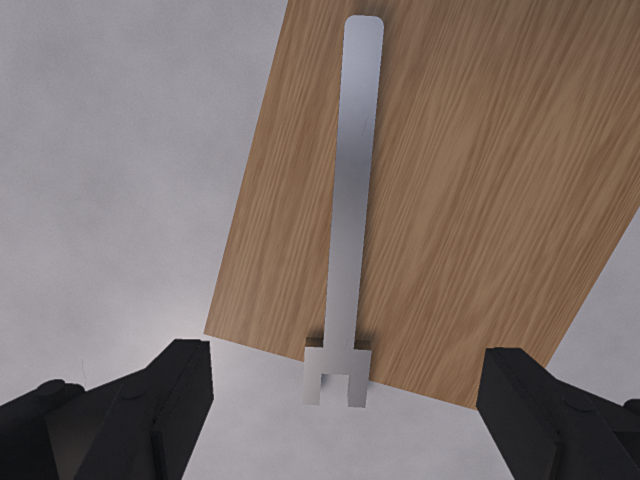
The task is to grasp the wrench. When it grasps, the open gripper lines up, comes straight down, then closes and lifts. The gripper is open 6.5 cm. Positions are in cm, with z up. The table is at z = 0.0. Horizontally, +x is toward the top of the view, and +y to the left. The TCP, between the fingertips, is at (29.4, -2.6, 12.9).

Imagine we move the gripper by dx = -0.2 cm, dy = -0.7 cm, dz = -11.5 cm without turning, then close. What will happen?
The fingers miss it, and close on air.

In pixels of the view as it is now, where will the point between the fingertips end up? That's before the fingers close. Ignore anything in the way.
(348, 240)

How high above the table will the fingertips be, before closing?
1.4 cm

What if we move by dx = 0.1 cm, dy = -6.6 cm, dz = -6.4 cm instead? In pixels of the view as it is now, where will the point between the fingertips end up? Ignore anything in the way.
(502, 273)

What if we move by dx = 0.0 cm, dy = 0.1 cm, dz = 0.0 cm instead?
(341, 373)

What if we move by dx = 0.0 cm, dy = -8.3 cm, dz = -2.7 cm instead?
(610, 320)

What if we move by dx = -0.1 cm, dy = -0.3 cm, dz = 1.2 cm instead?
(360, 411)

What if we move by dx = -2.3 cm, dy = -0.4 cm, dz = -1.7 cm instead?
(355, 402)

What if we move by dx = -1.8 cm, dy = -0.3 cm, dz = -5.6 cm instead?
(344, 322)

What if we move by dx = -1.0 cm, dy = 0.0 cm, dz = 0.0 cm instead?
(345, 407)

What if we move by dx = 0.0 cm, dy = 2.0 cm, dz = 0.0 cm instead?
(263, 372)
